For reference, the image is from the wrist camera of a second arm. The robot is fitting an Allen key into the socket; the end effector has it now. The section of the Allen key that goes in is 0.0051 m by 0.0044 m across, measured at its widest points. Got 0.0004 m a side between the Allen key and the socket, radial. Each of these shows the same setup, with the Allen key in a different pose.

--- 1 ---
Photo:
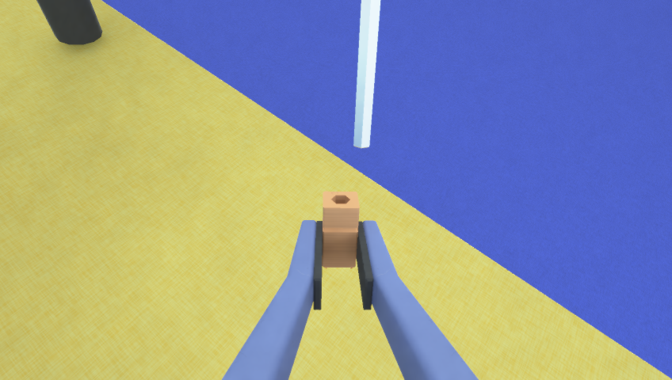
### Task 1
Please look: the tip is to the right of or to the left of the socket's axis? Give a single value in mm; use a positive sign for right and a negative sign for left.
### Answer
5.3

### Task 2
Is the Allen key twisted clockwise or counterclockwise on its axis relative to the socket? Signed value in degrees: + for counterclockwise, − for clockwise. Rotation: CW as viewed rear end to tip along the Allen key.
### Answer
23.1

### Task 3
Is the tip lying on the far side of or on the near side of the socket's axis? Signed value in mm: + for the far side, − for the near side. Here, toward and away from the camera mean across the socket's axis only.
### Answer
0.7

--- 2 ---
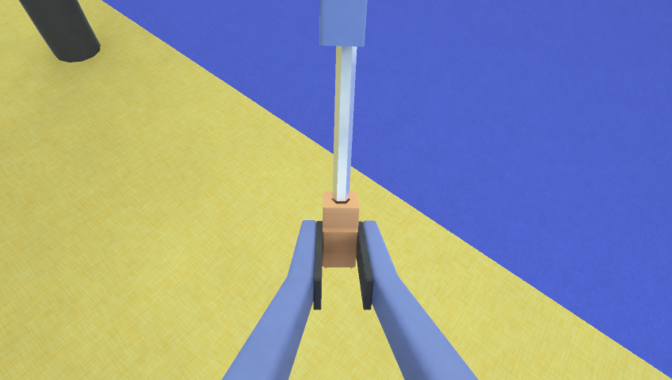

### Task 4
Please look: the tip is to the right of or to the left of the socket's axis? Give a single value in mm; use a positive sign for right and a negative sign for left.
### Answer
0.0

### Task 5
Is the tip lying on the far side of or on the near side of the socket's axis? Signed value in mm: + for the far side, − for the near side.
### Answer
0.0

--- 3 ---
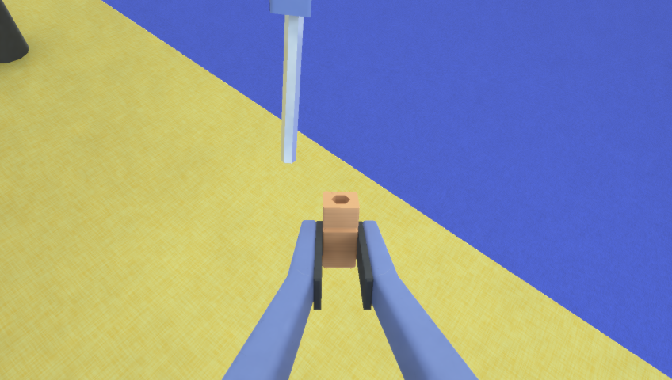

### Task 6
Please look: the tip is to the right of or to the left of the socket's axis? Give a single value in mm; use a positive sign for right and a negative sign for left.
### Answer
-16.8

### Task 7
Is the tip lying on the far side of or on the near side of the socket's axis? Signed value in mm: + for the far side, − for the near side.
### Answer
15.2

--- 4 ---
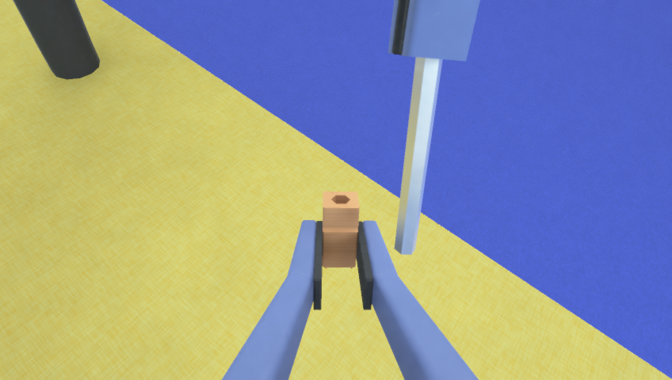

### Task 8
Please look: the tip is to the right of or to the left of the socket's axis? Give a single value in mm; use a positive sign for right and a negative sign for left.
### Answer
18.3

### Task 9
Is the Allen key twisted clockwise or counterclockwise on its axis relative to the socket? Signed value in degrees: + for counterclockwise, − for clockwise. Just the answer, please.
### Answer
-1.4

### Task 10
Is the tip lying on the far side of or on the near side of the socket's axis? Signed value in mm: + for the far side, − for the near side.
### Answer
-22.1

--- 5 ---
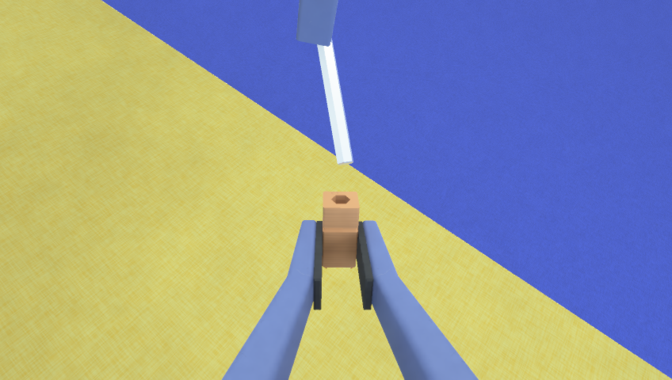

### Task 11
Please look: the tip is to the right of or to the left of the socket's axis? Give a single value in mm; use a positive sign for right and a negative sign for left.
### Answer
1.1

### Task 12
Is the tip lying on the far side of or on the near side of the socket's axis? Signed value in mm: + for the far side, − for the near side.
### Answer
2.8

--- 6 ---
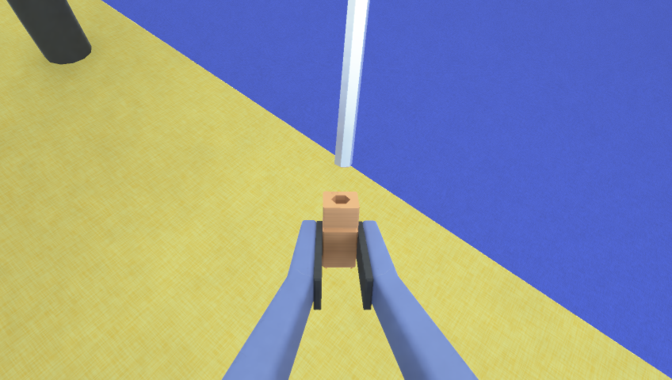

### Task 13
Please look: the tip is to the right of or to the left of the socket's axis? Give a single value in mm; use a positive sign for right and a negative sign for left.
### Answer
0.3

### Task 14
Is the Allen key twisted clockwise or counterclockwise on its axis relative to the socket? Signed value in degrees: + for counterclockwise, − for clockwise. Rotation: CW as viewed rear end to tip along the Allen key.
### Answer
11.1

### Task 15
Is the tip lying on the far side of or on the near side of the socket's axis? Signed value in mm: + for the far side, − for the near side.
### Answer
-3.3

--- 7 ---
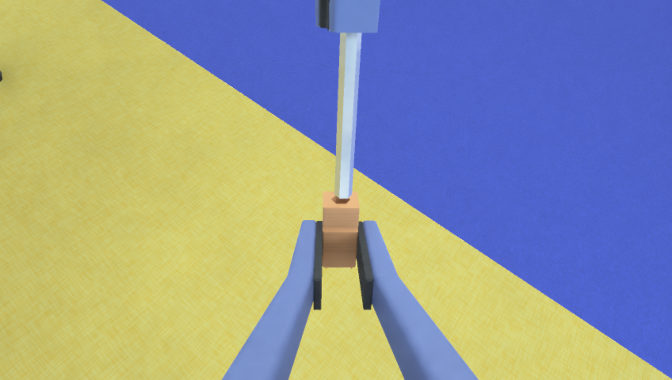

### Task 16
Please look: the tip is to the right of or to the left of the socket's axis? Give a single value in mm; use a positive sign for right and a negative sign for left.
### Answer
0.7

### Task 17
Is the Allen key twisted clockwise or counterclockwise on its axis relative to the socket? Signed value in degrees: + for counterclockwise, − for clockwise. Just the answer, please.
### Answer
2.3

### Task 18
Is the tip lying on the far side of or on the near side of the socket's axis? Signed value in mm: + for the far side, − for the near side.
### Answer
-3.7

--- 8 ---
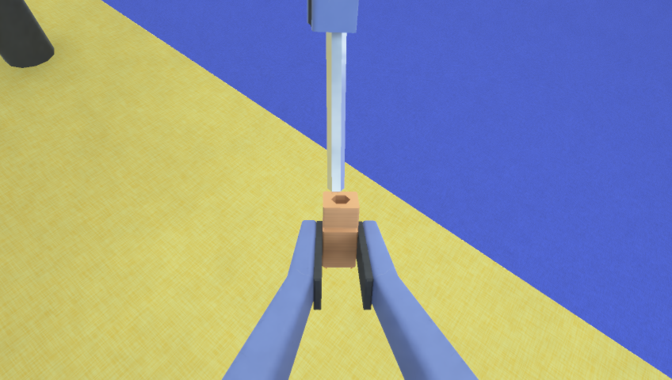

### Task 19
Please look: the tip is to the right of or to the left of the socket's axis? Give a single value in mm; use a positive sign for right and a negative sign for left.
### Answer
-1.6

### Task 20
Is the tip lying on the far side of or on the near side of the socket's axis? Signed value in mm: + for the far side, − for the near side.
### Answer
-0.1
